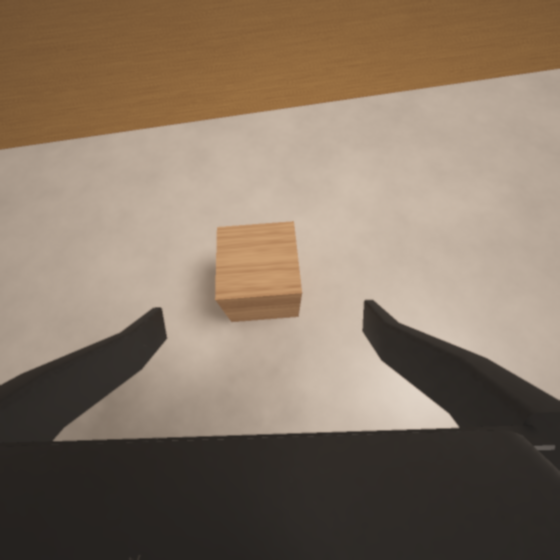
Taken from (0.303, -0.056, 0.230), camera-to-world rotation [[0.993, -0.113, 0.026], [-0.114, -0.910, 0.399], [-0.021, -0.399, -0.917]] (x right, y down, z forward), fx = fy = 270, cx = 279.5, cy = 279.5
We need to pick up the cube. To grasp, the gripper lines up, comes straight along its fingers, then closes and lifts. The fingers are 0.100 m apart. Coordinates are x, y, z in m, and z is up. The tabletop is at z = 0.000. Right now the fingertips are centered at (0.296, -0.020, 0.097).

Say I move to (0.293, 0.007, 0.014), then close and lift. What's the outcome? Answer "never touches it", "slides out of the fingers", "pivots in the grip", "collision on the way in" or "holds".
holds

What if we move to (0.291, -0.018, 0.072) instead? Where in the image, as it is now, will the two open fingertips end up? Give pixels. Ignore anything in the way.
(173, 332) and (342, 326)

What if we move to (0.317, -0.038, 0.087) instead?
(212, 359) and (407, 352)

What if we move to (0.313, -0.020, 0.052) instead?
(219, 337) and (371, 331)

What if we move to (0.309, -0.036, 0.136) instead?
(153, 335) and (441, 325)
